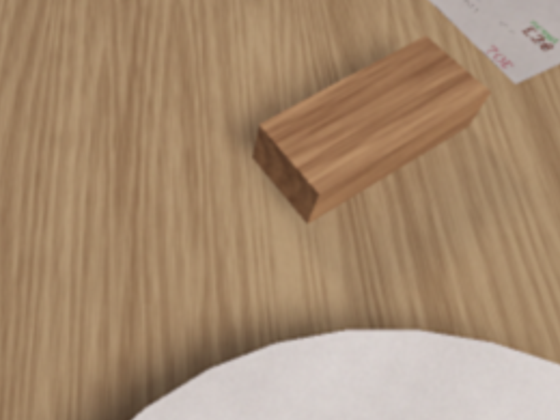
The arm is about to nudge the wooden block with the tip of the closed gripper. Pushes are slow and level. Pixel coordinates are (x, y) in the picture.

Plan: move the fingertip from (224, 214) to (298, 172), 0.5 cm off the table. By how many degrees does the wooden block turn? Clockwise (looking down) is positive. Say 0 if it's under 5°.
0
